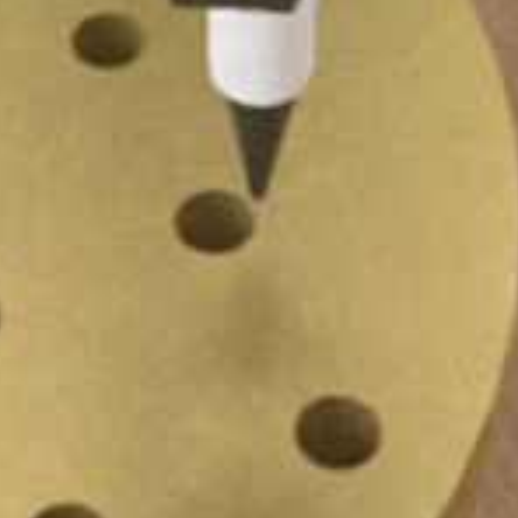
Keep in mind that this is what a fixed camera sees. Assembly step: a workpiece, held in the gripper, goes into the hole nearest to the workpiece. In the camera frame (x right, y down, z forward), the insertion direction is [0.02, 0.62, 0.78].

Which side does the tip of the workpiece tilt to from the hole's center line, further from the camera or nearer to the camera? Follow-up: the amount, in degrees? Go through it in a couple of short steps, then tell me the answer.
If it were straight, the workpiece would be seen about 38° from end-on
It's seen about 38° from end-on
Its top leans 38 - 38 = 0°
=> 0 degrees
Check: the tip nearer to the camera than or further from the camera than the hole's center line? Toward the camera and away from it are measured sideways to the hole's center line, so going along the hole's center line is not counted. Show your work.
Tip at [258, 194], hole at [214, 221]
Gap along the axis ≈ 8.7 mm
Pushed straight in, it lands at [257, 235]
Its miss has a component of 13.8 px nearer to the camera
Scale that way ≈ 5.94 px/mm
Offset = 13.8 / 5.94 = 2.3 mm
=> Nearer
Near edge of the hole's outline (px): [214, 254]
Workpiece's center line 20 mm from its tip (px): [260, 93]
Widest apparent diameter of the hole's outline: 82 px
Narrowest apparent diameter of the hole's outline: 65 px
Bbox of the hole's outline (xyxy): [173, 189, 255, 254]
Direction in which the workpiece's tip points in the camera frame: [0.01, 0.62, 0.78]
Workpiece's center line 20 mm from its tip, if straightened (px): [259, 93]
